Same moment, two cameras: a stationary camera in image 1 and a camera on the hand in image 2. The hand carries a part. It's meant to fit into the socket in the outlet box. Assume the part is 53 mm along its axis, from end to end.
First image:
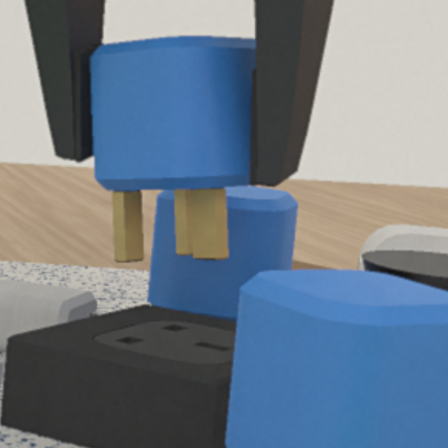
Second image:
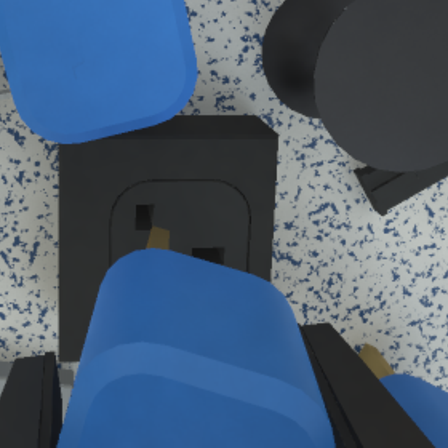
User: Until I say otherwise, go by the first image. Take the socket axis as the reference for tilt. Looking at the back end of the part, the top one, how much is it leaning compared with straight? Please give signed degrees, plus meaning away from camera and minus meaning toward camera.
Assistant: +5°

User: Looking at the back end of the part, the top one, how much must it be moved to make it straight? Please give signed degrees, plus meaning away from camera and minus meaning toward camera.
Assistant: -5°

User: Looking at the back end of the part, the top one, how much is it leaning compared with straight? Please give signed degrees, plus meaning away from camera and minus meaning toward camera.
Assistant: +5°

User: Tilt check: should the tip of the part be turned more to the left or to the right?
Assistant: left

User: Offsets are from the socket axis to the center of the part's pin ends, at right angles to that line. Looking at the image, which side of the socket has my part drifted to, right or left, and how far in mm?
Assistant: Left, 1.4 mm

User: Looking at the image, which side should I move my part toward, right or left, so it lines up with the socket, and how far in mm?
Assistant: Right, 1.4 mm

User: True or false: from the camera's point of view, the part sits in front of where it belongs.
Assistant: False
